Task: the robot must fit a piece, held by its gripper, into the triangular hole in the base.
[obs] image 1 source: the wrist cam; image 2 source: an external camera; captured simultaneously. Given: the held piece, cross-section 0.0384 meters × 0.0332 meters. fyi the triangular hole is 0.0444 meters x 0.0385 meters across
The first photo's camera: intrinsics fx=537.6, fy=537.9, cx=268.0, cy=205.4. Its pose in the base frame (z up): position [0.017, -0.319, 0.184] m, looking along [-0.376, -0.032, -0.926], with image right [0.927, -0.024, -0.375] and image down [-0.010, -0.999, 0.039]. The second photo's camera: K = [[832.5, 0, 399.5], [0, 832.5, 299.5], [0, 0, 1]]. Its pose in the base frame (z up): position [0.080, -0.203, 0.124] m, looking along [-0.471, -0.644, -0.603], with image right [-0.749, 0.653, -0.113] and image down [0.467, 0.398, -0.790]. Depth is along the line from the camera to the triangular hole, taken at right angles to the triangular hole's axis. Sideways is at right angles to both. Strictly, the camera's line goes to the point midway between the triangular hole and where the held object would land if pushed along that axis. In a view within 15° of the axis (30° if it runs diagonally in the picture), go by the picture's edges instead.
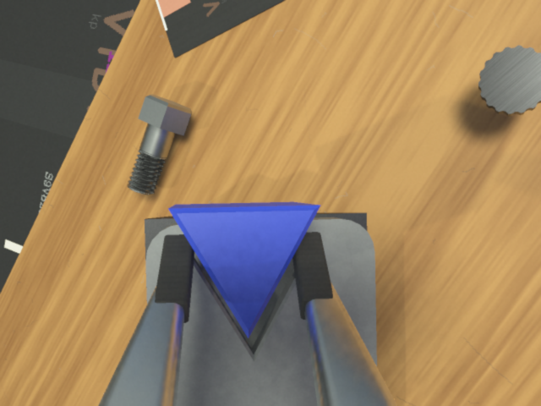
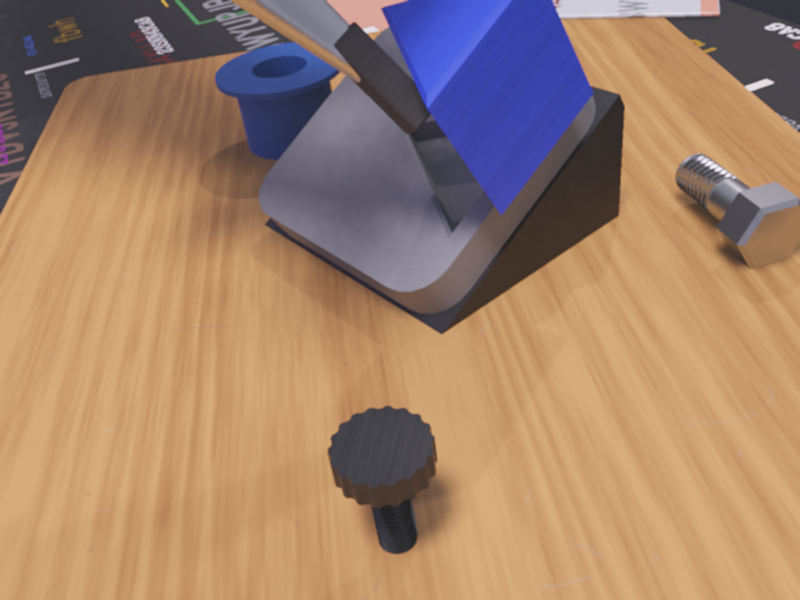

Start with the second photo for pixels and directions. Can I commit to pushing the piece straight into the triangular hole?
No. Shift the piece 0.0114 m to the left and 0.0109 m away from the viewer. Then guide it straight in.
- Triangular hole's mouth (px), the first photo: (252, 279)
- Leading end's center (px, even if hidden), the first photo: (235, 236)
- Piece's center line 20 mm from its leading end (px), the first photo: (240, 242)
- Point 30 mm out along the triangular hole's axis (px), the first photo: (262, 297)
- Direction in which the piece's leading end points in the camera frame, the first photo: [-0.13, -0.03, 0.99]
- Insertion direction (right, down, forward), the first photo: [-0.13, -0.03, 0.99]
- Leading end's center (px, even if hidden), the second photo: (516, 143)
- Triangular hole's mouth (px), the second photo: (466, 149)
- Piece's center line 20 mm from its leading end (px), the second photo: (485, 92)
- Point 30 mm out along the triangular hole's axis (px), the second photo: (415, 73)
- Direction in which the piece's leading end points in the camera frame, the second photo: [0.46, 0.46, 0.76]
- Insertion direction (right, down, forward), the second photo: [0.46, 0.46, 0.76]
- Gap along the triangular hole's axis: 0.0024 m
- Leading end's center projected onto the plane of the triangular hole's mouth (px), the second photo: (519, 149)
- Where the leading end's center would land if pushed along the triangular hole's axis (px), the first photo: (235, 236)

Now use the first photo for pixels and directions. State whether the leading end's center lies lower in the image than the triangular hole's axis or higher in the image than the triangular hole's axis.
Higher

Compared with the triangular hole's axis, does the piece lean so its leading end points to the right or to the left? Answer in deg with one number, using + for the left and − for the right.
0
